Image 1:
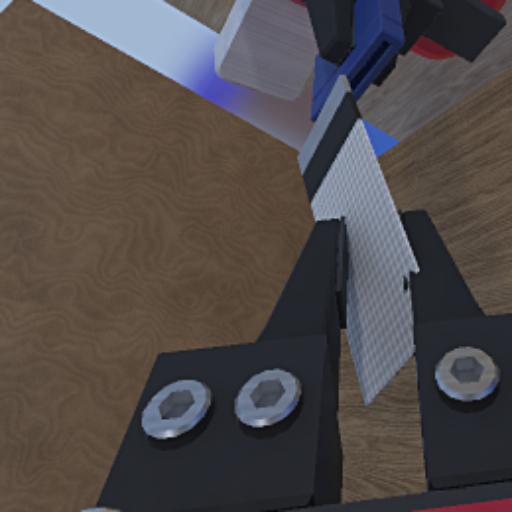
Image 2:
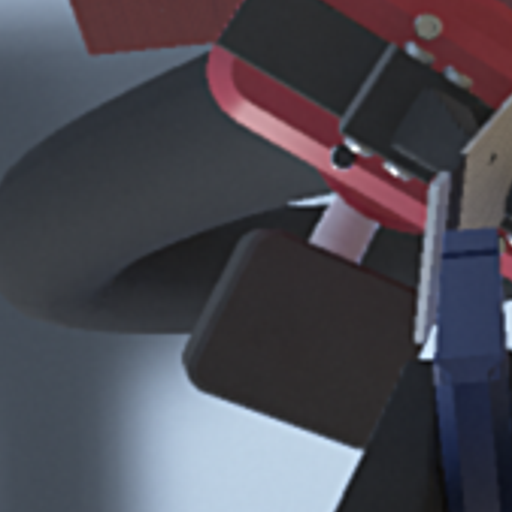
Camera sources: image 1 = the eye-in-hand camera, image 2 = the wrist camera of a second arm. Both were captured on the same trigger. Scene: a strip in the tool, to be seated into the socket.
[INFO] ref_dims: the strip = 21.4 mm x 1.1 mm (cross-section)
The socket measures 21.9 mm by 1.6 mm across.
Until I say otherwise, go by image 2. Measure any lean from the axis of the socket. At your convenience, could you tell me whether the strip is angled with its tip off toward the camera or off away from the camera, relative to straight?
Away

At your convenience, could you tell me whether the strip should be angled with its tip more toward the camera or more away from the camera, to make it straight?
Toward

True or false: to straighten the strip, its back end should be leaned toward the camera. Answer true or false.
false

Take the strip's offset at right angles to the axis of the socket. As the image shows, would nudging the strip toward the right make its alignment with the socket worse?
No

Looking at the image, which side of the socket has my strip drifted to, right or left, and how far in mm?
Left, 6.4 mm

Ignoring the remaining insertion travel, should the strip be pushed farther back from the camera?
Yes.

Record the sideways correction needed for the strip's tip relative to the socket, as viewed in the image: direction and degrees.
Right, 18°
